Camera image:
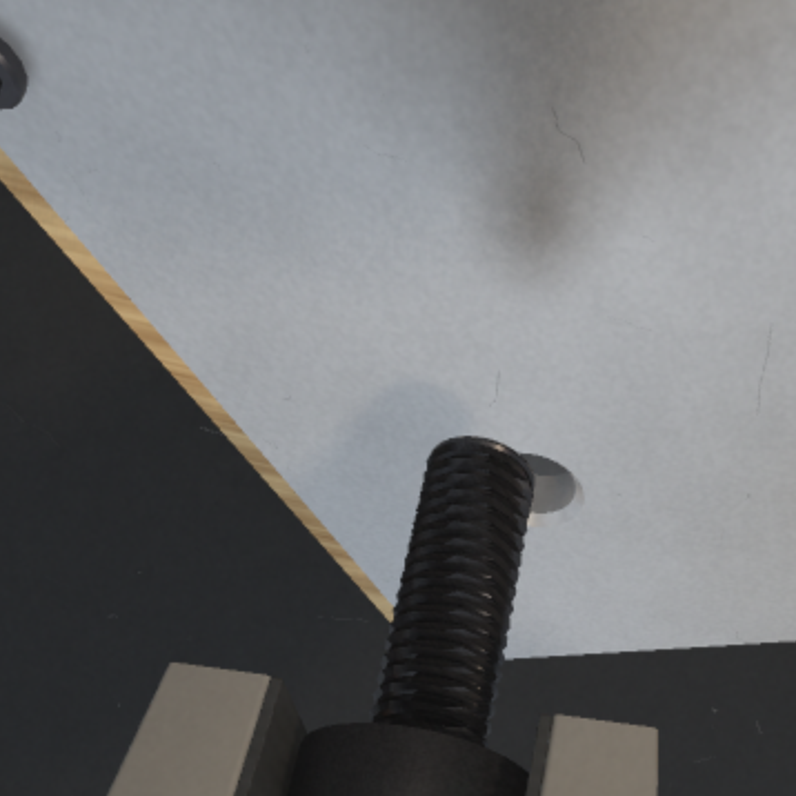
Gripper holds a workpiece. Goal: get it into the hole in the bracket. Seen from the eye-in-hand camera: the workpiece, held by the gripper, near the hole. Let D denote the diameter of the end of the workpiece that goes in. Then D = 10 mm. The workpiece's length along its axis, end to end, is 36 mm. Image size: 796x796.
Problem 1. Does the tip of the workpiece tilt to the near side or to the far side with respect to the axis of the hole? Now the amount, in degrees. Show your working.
If it were straight, the workpiece would be seen about 51° from end-on
It's seen about 54° from end-on
Its back end leans 54 - 51 = 3° to the far side, so its tip points to the near side
=> Near side, 3 degrees

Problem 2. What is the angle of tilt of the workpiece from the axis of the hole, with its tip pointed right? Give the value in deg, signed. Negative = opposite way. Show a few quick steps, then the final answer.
Tip at (482, 470)
30 mm back along its center line: (418, 783)
If it were straight, that would be at (415, 775)
The difference has a component of 3.9 px right
At about 12.87 px/mm, that's 3.9 / 12.87 = 0.3 mm
Its back end leans asin(0.3 / 30) = 1° that way, so its tip points left
=> -1

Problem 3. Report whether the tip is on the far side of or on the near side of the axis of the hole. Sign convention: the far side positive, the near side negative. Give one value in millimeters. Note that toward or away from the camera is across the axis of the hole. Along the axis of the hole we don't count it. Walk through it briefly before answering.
Tip at (482, 470), hole at (530, 491)
Gap along the axis ≈ 15.3 mm
Pushed straight in, it lands at (510, 343)
Its miss has a component of 138.2 px to the near side
Scale that way ≈ 6.82 px/mm
Offset = 138.2 / 6.82 = 20.3 mm
=> -20.3
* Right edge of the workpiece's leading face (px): (534, 483)
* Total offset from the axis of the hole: 20.9 mm
